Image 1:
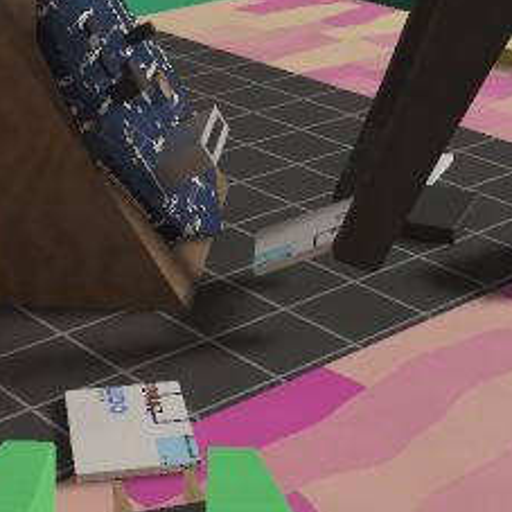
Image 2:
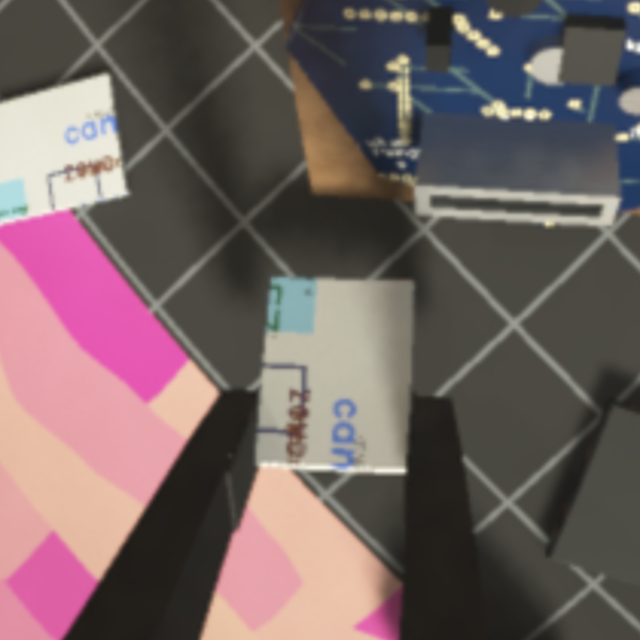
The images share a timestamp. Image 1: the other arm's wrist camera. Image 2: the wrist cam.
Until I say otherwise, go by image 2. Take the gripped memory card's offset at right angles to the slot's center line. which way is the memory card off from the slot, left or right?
left

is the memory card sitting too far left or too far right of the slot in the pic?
too far left

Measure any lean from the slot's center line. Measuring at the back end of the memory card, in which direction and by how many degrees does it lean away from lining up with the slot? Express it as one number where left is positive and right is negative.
-3.7°

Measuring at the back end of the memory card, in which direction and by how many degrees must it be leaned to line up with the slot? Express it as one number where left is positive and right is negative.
+3.7°

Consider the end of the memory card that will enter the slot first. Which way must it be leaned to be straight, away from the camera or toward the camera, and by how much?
Away from the camera, 8.1°

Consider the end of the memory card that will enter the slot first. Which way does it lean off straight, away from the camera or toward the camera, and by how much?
Toward the camera, 8.1°

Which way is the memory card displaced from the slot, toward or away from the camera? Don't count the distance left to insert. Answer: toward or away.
away
